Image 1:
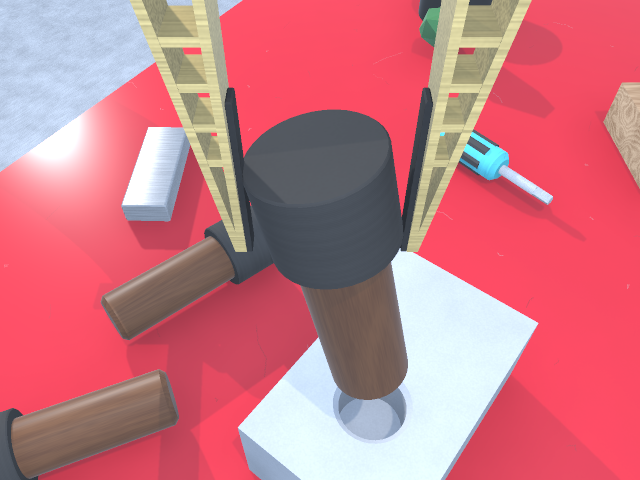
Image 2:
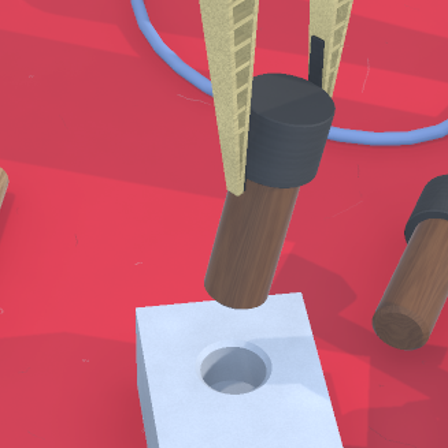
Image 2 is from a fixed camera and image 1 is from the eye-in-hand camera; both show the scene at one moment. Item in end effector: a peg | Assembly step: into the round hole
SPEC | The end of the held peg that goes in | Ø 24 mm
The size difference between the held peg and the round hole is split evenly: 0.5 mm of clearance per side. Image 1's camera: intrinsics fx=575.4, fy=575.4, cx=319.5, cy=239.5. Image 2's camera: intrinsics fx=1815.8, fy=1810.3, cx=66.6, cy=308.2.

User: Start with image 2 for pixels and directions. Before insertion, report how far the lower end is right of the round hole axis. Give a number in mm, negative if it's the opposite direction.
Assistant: -0.3
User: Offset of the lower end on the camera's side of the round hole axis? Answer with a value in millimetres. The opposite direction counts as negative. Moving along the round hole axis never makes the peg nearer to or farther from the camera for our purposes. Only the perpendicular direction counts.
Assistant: -4.9
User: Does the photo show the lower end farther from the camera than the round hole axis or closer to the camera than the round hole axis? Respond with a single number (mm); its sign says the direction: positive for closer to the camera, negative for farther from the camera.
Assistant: -4.9
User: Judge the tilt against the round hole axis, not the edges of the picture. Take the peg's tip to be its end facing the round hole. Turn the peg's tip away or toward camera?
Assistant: away
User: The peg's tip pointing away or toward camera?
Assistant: toward
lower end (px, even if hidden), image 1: (370,368)
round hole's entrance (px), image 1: (372,404)
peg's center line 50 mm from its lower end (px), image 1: (342,262)
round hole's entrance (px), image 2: (233,366)
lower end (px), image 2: (234,292)
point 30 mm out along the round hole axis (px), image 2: (235,309)
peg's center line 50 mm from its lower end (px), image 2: (265,182)
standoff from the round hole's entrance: 34.3 mm
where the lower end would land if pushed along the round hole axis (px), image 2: (232,357)
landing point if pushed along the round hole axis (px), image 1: (363,413)
